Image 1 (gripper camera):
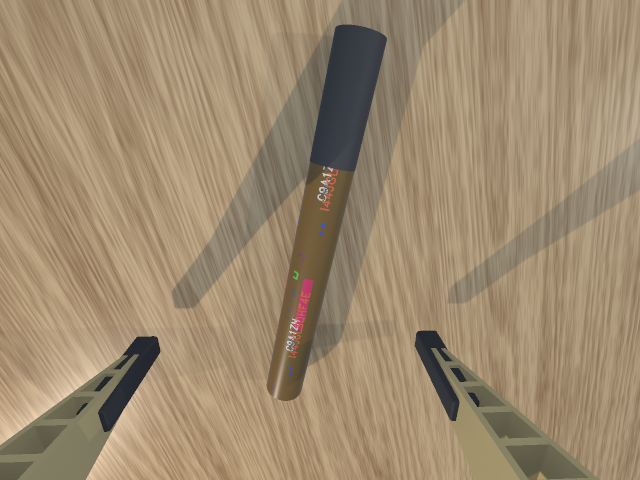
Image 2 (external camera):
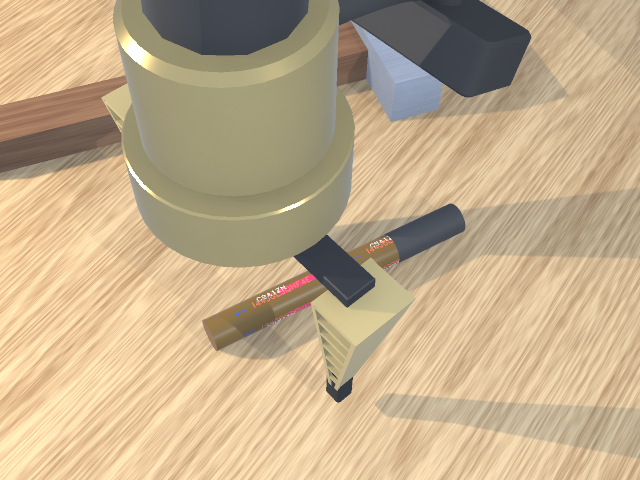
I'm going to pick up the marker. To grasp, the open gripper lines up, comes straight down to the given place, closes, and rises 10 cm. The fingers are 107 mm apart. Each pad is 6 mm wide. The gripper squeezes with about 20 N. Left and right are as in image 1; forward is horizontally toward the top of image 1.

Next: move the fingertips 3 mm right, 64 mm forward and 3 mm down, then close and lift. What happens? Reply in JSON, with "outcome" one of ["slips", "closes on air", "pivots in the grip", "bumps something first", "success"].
{"outcome": "success"}

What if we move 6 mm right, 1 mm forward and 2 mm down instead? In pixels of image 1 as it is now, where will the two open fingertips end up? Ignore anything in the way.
[176, 339] and [428, 333]

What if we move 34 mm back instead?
[172, 405] and [407, 399]
